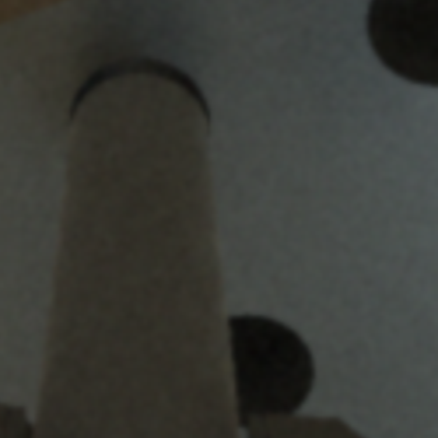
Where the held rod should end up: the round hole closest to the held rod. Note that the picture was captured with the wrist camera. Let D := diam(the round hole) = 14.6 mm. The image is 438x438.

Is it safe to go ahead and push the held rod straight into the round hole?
Yes. It's lined up and straight, so guide it straight in.
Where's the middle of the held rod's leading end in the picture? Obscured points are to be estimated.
(139, 129)
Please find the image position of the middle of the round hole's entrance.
(139, 122)
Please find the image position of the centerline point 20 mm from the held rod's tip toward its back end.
(138, 238)
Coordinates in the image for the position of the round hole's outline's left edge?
(69, 120)
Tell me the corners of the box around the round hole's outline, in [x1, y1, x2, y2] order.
[69, 57, 210, 185]
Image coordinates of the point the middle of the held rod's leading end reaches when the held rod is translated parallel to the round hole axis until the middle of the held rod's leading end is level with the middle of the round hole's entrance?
(139, 123)
